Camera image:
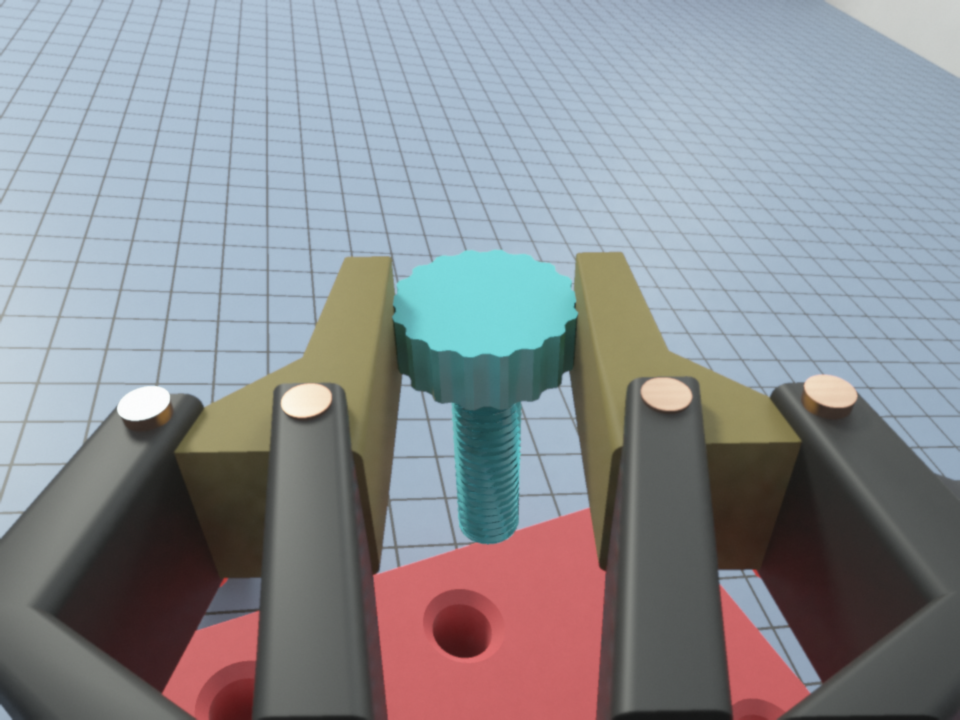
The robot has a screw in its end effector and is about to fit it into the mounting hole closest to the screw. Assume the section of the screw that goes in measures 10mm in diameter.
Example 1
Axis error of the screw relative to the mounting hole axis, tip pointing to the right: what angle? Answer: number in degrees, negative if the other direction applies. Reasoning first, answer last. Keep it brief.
Tip at [488, 521]
30 mm back along its center line: [486, 378]
If it were straight, that would be at [529, 380]
The difference has a component of 42.3 px to the left
At about 7.28 px/mm, that's 42.3 / 7.28 = 5.8 mm
Its top leans asin(5.8 / 30) = 11° that way, so its tip points to the right
Answer: +11

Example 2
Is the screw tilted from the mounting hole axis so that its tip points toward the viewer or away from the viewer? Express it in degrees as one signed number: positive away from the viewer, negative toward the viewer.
+3

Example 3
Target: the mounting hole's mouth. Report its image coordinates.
[464, 624]

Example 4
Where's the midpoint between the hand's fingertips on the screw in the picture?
[484, 316]

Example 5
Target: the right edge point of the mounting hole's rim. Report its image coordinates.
[493, 633]

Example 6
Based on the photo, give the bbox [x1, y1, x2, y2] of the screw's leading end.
[458, 499, 518, 545]

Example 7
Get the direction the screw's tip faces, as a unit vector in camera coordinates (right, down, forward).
[0.02, 0.78, 0.63]

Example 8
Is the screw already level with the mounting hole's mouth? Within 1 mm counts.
No

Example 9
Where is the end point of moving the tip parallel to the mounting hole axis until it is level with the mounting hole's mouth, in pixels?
[459, 622]
